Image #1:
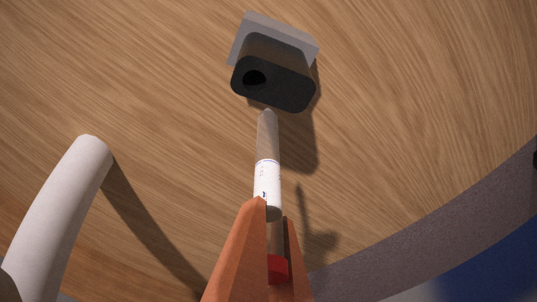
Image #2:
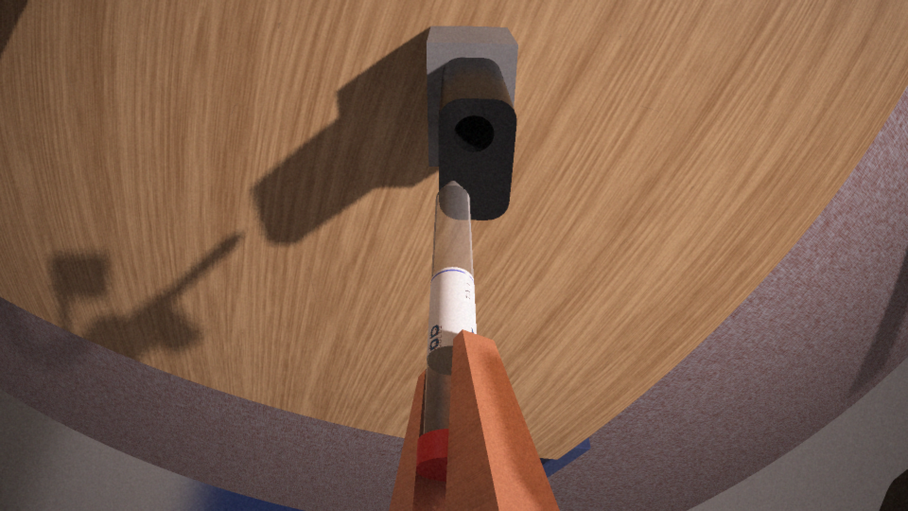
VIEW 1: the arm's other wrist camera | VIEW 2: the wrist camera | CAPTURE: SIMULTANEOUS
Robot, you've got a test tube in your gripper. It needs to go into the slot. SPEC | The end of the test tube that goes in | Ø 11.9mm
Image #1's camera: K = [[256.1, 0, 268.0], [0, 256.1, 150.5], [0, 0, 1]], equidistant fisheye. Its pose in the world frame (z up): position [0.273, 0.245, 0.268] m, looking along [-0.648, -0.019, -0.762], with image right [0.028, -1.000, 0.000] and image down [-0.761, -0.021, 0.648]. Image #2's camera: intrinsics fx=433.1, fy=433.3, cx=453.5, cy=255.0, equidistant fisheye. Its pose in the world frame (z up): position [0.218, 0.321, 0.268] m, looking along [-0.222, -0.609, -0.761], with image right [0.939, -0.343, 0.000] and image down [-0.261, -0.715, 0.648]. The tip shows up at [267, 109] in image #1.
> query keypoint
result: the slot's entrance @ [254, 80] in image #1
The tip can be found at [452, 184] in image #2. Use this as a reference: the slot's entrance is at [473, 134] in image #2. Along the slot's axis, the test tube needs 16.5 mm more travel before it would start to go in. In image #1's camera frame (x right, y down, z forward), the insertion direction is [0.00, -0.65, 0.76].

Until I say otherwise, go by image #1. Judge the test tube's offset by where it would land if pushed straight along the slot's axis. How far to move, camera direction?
11.8 mm toward the camera.
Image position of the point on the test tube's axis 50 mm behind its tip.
[267, 164]
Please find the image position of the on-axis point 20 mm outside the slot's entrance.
[252, 94]
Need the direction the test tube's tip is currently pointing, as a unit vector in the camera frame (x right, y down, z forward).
[0.00, -0.65, 0.76]
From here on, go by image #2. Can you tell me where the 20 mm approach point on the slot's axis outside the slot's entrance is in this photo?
[476, 157]
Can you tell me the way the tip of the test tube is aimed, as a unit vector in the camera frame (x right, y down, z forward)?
[0.00, -0.65, 0.76]
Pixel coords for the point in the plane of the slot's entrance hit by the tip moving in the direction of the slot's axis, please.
[452, 163]
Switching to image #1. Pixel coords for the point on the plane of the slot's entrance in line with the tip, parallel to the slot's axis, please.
[267, 97]
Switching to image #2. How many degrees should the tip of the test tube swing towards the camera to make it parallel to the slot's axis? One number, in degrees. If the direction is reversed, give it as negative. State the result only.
0.0
